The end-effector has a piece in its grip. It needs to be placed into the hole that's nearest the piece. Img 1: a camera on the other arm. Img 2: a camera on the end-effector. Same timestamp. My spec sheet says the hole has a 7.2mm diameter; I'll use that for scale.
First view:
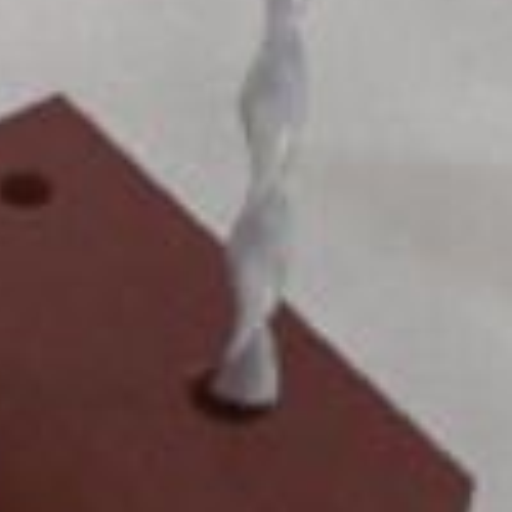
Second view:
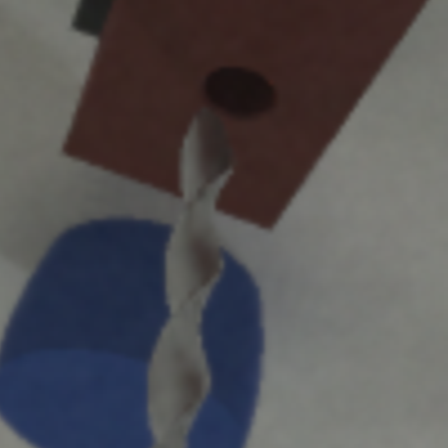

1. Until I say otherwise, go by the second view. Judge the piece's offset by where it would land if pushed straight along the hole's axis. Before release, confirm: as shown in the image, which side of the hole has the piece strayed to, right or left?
Left

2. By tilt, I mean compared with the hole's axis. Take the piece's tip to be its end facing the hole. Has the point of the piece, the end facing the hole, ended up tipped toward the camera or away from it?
Away from it

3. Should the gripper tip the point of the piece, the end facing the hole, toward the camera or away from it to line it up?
Toward the camera

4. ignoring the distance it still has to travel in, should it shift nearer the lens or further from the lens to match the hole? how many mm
nearer the lens, 3 mm

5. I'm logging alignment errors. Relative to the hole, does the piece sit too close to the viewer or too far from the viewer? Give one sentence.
It sits too far from the viewer.

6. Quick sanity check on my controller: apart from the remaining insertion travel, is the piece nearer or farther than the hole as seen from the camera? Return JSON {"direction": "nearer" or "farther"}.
{"direction": "farther"}

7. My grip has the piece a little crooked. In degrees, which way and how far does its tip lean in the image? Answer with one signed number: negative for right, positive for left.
5°
